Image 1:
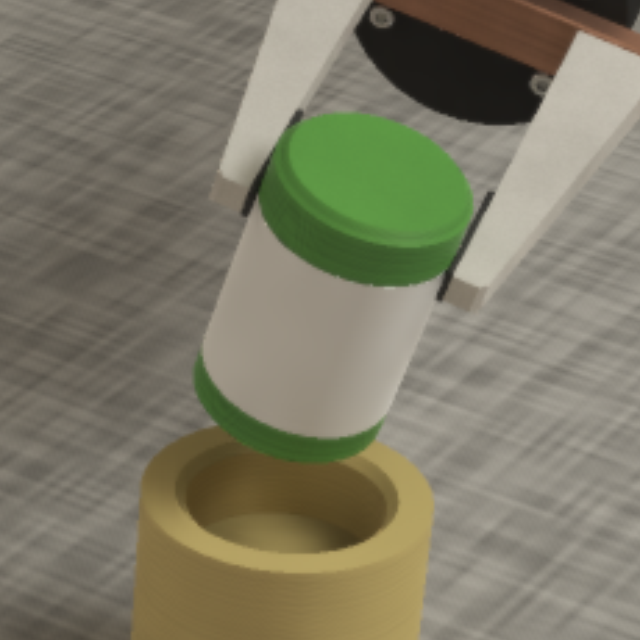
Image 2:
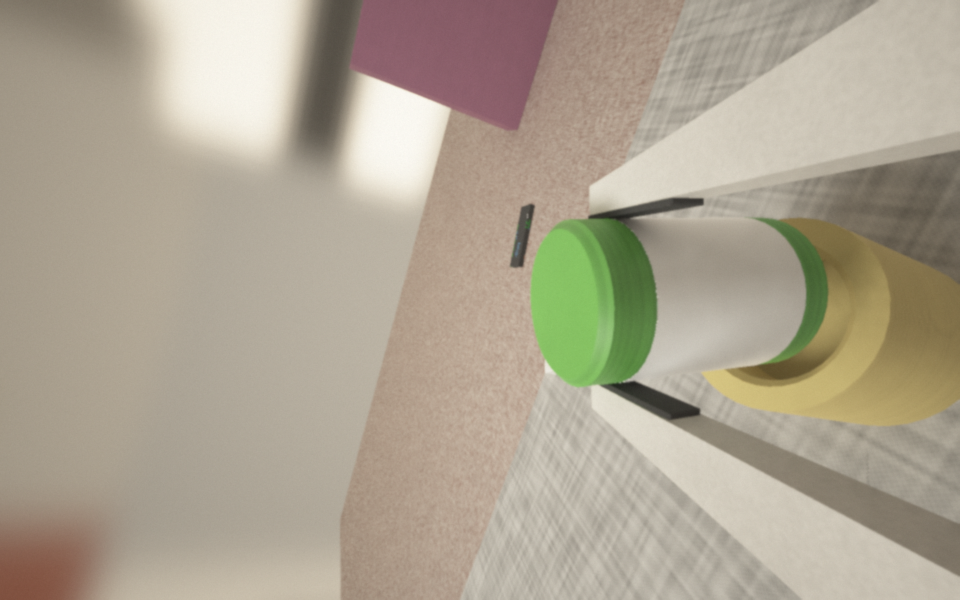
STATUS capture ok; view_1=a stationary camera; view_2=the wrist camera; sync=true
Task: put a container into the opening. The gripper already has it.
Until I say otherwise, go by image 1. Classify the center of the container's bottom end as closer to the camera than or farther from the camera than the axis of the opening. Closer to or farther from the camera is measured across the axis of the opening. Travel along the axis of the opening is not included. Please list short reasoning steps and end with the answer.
Image 1: leading end at [284, 403], opening at [286, 493]
Image 2: leading end at [758, 290], opening at [767, 312]
Let g be the gap along the axis, d the offset away from image 1's camera, and s the offset to the right in image 1
s ≈ -1.9 mm
In image 1 it looks 16.7 mm out along the axis: 0.85 g + 0.52 d = 16.7
In image 2 it looks 3.4 mm out along the axis: 0.57 g - 0.76 d - 0.32 s = 3.4
Solving: g = 15.0 mm, d = 7.6 mm
So: Farther
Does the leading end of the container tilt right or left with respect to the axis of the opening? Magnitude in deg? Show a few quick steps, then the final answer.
Leading end at [284, 403]
50 mm back along its center line: [368, 193]
If it were straight, that would be at [305, 158]
The difference has a component of 65.3 px right
At about 5.74 px/mm, that's 65.3 / 5.74 = 11.4 mm
Its rear end leans asin(11.4 / 50) = 13° that way, so its leading end points left
So: Left, 13°
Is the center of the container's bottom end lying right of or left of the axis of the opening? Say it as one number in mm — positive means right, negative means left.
-1.9
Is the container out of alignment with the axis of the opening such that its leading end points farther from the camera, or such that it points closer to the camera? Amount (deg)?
Farther, 10°
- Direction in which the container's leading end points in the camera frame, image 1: [-0.19, 0.68, 0.71]
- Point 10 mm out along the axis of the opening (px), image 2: [743, 305]
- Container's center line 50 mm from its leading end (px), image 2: [580, 302]
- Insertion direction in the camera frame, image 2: [0.90, 0.19, 0.38]
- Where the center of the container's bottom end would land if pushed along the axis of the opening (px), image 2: [795, 301]
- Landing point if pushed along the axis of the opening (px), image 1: [278, 472]
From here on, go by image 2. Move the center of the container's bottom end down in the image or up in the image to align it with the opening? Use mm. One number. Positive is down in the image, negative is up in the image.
+4.8
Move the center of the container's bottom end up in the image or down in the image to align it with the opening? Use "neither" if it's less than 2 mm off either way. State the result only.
Down
